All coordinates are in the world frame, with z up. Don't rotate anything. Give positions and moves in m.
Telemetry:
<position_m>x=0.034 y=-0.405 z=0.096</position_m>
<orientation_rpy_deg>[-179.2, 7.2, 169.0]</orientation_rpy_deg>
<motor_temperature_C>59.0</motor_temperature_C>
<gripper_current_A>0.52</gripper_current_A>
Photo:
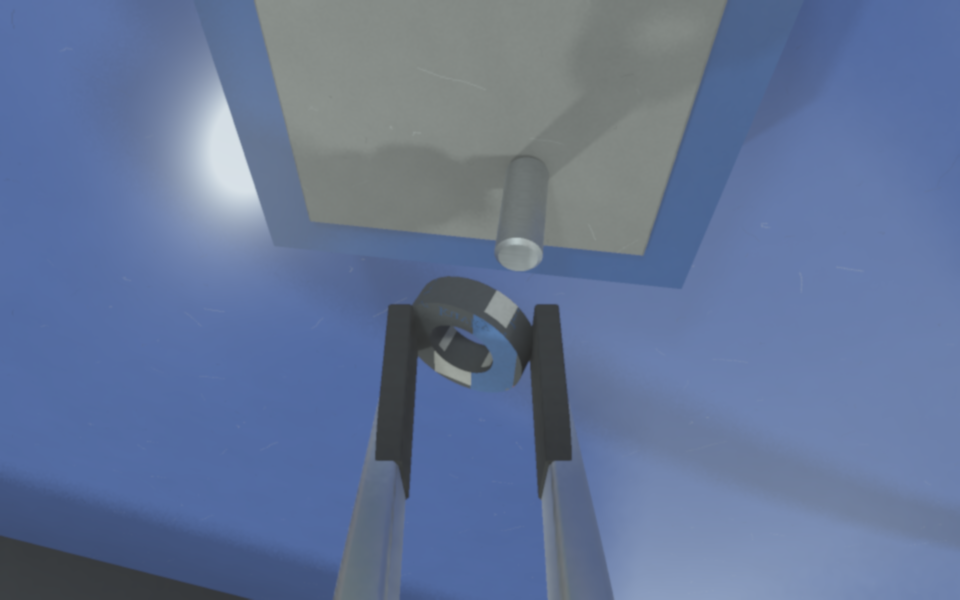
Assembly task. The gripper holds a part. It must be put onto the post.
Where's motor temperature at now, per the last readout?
59.0 C
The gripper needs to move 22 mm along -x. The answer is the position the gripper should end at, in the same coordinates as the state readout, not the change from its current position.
x=0.012 y=-0.405 z=0.096
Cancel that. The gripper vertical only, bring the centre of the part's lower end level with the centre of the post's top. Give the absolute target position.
x=0.034 y=-0.405 z=0.081
